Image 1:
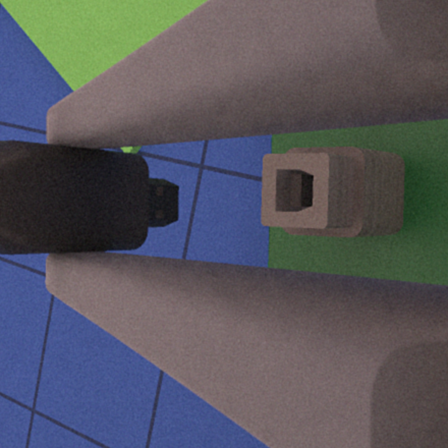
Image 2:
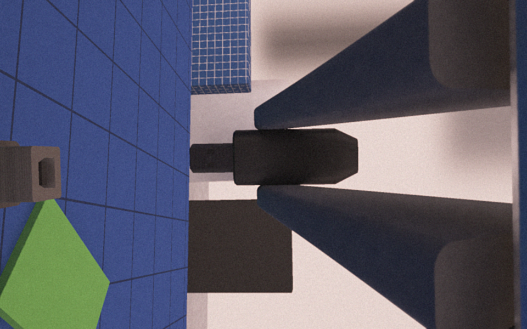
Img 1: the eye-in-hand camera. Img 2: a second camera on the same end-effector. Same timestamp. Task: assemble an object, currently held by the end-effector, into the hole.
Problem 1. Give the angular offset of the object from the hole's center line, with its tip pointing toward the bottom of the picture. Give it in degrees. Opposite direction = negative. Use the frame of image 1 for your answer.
0.6

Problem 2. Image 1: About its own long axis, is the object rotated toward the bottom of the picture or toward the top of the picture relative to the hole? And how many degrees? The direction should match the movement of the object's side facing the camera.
0.9° up

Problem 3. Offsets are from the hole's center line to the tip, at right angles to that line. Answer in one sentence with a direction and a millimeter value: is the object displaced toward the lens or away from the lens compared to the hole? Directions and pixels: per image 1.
It is displaced 5.3 mm away from the lens.

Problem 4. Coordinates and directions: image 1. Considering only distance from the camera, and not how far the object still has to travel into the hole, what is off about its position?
It is too far from the camera

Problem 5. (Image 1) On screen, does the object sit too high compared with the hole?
No

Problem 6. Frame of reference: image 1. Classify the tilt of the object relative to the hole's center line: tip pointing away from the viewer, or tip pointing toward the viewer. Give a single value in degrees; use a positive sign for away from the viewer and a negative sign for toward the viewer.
-0.9

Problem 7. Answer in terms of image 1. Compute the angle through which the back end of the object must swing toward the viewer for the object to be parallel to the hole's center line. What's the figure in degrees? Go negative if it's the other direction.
0.9
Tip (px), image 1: (160, 203)
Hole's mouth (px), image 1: (294, 190)
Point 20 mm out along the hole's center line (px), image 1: (245, 188)
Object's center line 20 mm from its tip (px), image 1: (83, 200)
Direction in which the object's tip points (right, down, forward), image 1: [0.66, 0.01, 0.75]
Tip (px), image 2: (192, 158)
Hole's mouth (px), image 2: (47, 173)
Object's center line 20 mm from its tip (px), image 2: (265, 157)
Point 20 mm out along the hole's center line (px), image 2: (118, 171)
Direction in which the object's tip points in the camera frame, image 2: [-1.00, 0.02, 0.07]
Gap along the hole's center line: 38.9 mm
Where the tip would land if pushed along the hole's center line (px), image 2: (57, 161)
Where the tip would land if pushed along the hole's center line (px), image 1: (268, 204)

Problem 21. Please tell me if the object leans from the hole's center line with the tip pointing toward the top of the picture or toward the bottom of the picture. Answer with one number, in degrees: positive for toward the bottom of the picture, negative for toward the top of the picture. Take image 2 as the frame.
-0.6
